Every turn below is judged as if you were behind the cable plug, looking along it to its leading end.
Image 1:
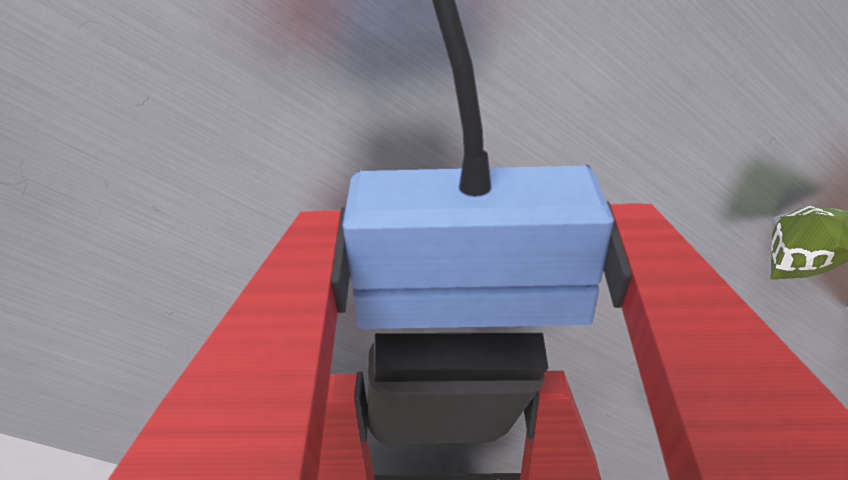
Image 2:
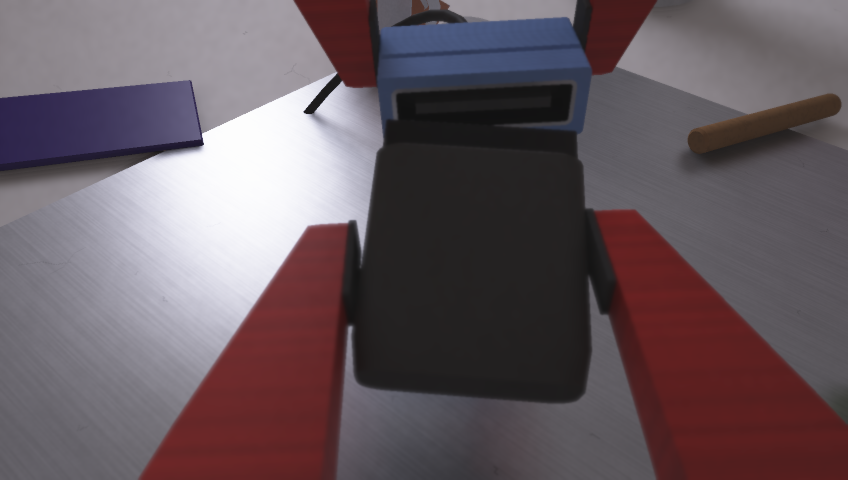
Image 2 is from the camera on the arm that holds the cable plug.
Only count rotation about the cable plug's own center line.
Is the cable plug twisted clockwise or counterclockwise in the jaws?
clockwise

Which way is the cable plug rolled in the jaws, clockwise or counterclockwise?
clockwise
